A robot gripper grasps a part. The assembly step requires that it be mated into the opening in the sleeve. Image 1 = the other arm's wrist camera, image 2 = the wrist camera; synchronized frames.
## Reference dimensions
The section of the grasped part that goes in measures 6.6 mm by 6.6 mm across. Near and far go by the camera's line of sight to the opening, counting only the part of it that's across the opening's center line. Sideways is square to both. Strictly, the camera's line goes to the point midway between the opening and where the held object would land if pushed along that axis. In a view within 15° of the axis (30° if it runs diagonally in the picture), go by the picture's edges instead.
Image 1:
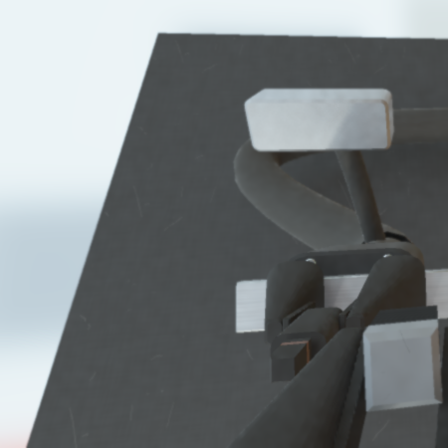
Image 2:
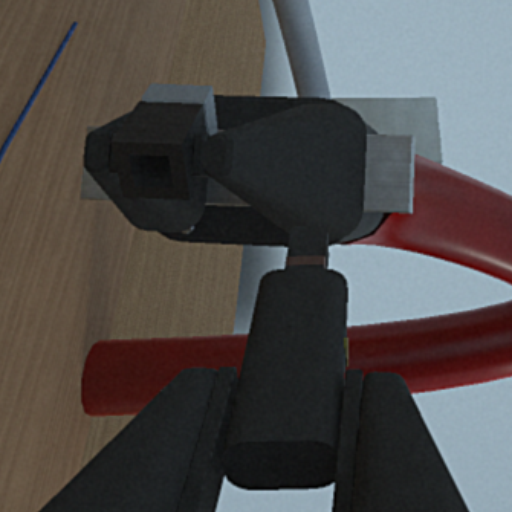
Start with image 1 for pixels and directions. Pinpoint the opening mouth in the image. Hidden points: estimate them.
[410, 336]

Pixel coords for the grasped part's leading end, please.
[282, 369]

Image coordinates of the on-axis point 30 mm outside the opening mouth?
[416, 312]

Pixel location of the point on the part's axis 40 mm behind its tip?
[319, 326]

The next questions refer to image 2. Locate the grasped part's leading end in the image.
[311, 237]

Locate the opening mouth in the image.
[151, 171]

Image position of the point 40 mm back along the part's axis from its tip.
[286, 430]

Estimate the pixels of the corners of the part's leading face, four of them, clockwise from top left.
[295, 226], [324, 225], [325, 248], [297, 248]

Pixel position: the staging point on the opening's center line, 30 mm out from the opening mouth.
[86, 287]

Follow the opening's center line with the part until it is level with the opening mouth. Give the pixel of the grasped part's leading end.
[316, 205]

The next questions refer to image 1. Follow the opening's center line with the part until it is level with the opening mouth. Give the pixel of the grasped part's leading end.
[268, 383]

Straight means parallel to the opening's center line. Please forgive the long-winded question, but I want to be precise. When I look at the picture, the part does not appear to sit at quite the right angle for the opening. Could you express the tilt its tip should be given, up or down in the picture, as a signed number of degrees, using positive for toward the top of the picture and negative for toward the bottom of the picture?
+3°

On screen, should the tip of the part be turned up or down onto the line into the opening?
up

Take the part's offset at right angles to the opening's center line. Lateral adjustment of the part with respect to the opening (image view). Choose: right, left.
Right

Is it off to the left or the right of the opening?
left

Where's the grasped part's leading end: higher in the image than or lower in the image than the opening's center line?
Lower

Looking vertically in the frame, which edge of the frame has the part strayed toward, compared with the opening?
The bottom edge

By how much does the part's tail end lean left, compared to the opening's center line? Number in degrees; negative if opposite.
3

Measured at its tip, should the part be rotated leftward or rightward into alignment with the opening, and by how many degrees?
Leftward, 3°
